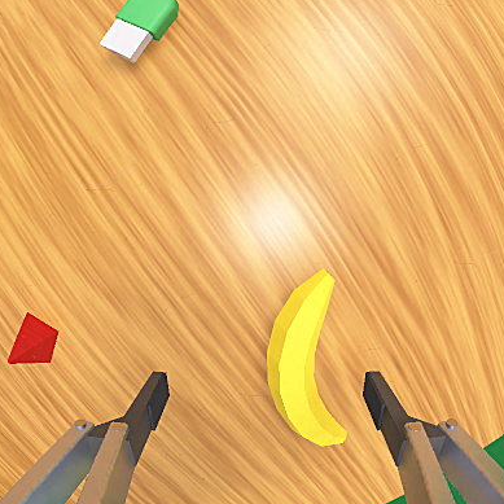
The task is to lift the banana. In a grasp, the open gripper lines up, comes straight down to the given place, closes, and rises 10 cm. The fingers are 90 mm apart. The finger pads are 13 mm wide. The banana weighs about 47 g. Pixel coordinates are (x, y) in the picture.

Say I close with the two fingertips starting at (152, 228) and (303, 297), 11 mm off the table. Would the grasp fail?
Yes.
